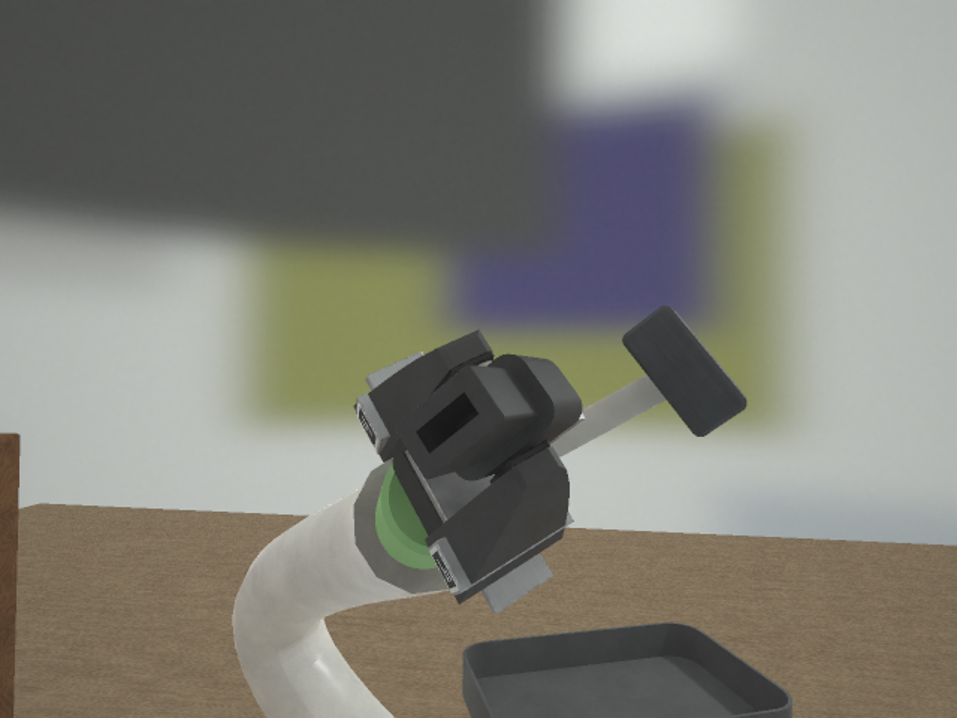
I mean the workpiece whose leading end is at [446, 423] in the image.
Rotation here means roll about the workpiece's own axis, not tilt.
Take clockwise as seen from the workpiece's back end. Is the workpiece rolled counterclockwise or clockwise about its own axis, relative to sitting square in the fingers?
Clockwise
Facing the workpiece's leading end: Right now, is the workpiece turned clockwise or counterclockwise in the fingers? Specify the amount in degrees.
3 degrees counterclockwise
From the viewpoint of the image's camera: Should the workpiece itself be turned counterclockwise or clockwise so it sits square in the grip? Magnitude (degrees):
3 degrees clockwise
